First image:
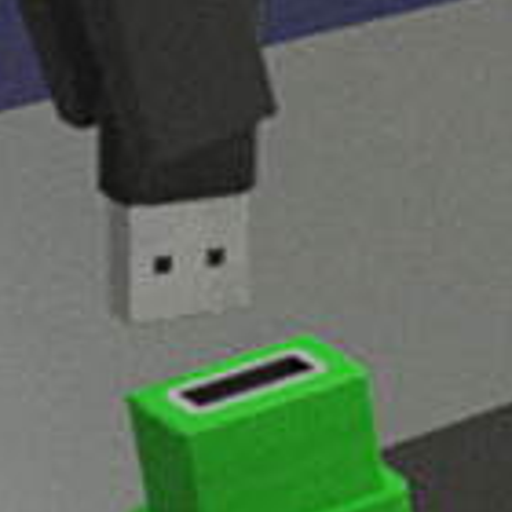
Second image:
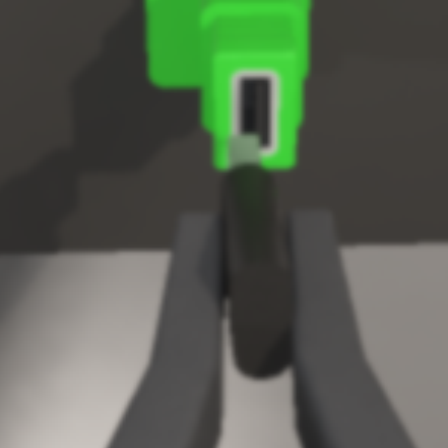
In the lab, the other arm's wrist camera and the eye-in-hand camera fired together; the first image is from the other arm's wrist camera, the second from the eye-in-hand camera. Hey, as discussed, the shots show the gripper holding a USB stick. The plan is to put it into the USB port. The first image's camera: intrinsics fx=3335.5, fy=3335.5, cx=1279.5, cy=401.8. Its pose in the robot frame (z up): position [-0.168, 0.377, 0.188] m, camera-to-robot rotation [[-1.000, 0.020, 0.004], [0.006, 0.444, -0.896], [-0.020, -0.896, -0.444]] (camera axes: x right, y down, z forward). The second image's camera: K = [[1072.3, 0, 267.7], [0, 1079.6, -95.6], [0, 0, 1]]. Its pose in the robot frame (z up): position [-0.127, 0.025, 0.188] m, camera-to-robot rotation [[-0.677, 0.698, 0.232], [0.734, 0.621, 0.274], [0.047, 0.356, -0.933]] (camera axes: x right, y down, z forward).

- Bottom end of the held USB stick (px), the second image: [243, 173]
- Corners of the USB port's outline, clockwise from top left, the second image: [238, 77], [271, 76], [270, 148], [238, 149]
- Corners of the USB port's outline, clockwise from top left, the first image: [175, 393], [293, 353], [317, 369], [199, 409]
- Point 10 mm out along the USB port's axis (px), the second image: [257, 151]
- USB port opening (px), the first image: [247, 381]

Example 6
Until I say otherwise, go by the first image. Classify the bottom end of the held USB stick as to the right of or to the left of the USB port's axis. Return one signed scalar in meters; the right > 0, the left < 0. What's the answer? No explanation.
-0.0051

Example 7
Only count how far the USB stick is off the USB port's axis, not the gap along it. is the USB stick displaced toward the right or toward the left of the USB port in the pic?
toward the left
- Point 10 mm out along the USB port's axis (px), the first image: [230, 286]
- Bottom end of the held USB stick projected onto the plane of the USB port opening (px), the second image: [241, 140]
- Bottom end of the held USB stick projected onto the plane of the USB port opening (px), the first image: [192, 389]

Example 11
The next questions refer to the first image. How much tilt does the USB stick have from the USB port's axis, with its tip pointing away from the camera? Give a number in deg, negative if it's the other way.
-2
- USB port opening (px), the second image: [255, 113]
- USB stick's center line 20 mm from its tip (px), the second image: [252, 243]
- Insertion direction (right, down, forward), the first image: [0.02, 0.90, 0.44]
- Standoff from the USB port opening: 0.0084 m

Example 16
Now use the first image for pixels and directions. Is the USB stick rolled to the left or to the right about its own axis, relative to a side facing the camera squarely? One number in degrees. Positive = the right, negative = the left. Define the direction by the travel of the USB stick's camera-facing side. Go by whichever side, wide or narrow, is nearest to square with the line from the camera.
27
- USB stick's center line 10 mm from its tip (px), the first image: [178, 210]
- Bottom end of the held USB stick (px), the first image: [177, 310]

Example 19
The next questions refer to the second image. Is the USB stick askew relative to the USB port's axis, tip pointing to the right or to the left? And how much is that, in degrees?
2 deg left

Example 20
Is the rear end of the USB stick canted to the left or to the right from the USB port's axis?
Right

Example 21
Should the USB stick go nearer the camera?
Yes
